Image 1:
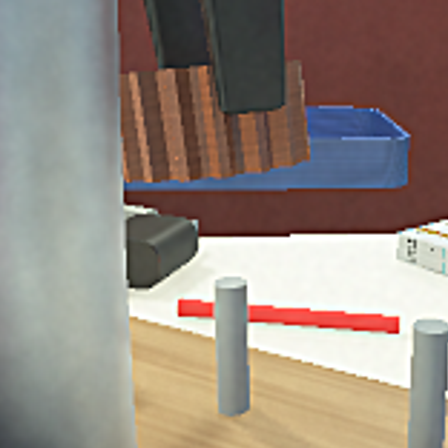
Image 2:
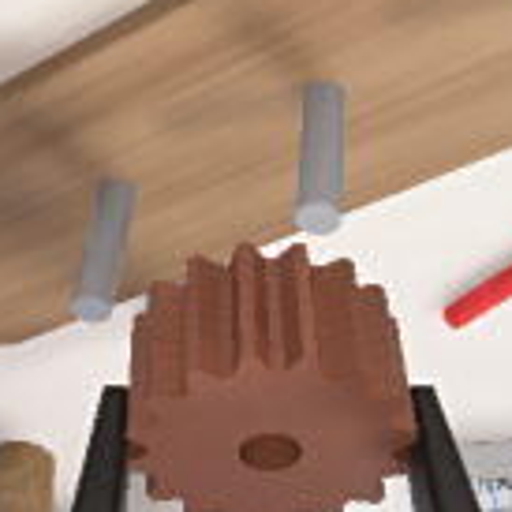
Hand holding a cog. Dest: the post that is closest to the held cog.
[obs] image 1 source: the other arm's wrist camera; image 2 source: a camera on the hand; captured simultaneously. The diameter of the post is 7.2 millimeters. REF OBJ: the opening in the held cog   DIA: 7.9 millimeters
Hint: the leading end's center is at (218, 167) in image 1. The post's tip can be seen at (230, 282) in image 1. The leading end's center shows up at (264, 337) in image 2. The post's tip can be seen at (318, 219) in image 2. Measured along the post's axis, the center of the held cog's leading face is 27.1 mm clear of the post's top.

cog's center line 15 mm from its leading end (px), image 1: (208, 90)
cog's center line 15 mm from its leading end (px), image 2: (269, 425)
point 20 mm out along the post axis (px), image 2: (313, 318)
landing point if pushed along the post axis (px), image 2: (276, 199)
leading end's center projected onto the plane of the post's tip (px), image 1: (222, 295)
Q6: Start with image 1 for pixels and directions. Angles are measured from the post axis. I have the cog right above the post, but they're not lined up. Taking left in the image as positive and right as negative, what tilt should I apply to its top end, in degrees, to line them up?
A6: -5°
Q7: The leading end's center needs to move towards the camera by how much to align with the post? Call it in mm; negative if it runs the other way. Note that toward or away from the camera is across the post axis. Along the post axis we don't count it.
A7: -7.6
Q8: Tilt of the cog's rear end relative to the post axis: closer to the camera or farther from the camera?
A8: farther
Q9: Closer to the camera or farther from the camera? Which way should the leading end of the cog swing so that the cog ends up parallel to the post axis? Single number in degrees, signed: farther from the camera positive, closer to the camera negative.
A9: 5
